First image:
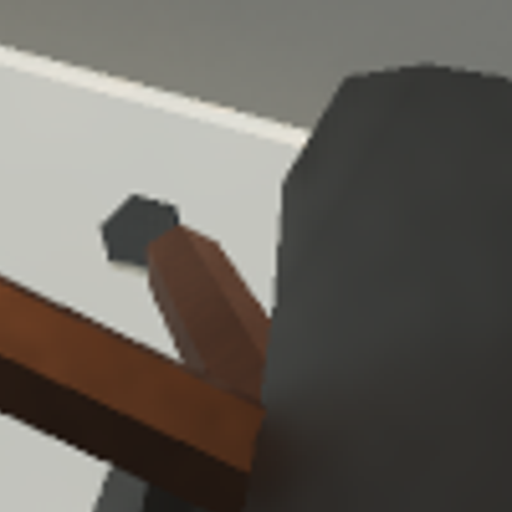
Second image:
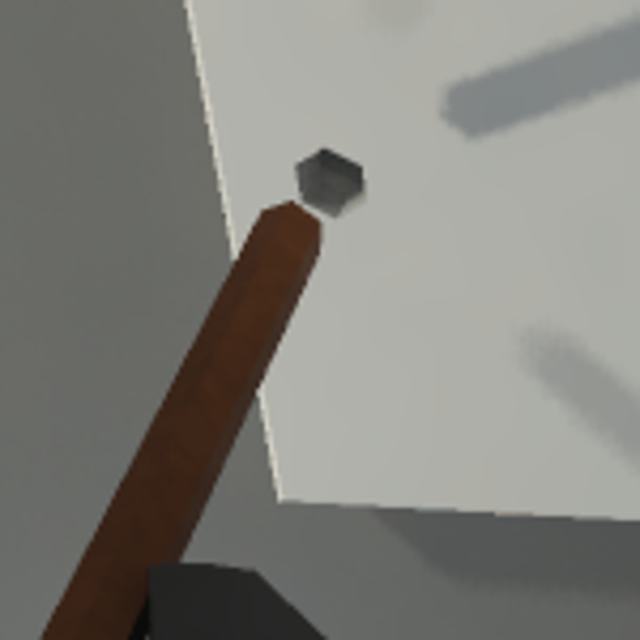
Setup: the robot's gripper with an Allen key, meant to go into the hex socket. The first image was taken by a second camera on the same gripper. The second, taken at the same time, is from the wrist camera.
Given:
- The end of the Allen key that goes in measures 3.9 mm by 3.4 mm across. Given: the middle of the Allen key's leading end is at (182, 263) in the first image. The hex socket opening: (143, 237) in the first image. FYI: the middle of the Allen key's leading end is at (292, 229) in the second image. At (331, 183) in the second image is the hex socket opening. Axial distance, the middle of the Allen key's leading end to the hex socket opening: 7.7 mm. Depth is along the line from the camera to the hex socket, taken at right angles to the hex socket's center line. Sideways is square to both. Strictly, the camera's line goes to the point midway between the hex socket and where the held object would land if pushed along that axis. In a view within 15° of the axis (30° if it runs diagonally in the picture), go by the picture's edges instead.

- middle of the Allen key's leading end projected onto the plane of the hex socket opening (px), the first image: (167, 241)
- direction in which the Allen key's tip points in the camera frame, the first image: [-0.10, -0.14, 0.98]
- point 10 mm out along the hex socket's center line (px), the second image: (286, 271)
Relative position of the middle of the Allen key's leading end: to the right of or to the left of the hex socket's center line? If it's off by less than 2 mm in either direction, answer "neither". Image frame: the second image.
neither
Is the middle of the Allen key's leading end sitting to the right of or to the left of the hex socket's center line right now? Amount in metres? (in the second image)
left, 0.0008 m
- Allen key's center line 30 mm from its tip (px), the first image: (245, 375)
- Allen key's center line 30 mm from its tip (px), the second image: (117, 589)
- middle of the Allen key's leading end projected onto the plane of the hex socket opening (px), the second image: (325, 163)
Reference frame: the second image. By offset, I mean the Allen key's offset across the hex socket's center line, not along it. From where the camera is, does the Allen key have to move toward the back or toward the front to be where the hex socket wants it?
back
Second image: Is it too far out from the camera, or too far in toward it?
Too far in toward the camera, 1.0 mm.
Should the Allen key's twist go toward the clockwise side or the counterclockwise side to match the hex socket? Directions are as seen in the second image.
counterclockwise
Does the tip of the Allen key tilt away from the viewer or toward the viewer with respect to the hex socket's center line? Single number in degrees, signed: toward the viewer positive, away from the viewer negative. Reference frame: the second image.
+1
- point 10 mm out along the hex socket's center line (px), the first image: (161, 265)
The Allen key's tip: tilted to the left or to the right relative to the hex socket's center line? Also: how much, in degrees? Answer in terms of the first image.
right, 1°
